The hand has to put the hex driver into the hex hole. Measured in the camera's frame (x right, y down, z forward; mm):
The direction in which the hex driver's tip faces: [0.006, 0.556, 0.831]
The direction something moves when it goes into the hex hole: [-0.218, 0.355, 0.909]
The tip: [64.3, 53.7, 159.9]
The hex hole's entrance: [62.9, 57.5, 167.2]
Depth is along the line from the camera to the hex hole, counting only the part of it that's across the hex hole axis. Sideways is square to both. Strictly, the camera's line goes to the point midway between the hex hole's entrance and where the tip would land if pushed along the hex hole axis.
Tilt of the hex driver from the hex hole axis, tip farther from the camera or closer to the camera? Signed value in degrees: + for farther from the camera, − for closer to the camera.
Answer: 11.9
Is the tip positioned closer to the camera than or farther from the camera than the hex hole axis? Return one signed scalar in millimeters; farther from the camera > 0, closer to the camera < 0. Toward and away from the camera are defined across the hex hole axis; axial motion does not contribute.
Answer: 0
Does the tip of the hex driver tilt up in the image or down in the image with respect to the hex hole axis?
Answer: Down
